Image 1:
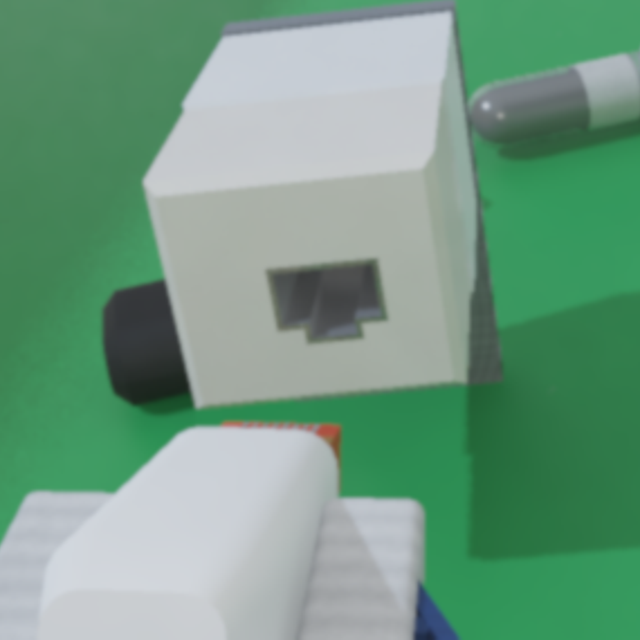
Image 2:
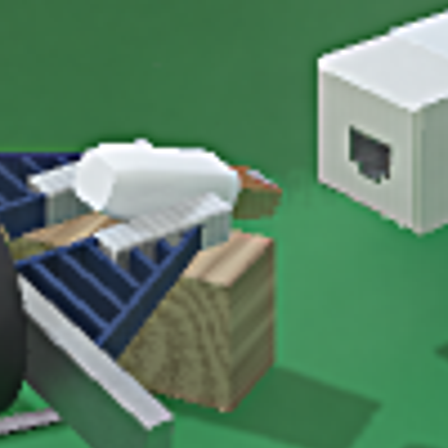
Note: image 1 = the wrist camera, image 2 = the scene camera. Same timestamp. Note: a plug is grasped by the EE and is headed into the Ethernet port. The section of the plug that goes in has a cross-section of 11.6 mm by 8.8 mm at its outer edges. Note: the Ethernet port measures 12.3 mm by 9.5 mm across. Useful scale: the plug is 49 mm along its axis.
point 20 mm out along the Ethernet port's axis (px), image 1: (305, 387)
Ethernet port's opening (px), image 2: (370, 153)
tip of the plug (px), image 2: (262, 192)
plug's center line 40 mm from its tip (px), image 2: (127, 182)
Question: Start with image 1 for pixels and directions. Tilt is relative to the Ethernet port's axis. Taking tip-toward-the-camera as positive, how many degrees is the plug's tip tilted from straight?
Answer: -20 degrees
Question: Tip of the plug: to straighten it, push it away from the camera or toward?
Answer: Toward
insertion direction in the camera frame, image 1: [0.01, -0.37, 0.93]
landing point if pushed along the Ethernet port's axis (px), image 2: (368, 152)
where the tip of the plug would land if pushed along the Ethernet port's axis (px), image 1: (321, 297)
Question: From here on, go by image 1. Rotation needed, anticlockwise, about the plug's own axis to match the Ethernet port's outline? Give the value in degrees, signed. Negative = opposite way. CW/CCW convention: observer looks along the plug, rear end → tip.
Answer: 8
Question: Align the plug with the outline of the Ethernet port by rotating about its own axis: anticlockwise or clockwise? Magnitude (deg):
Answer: anticlockwise, 8 degrees
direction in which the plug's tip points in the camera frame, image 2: [0.75, 0.13, 0.65]
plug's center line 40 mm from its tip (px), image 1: (172, 612)
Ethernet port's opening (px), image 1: (327, 295)
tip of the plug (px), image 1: (282, 455)
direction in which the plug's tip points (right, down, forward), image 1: [0.03, 0.00, 1.00]
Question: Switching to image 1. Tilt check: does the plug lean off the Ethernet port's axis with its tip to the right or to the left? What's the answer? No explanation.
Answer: right
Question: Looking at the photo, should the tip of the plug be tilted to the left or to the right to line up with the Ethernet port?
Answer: To the left.
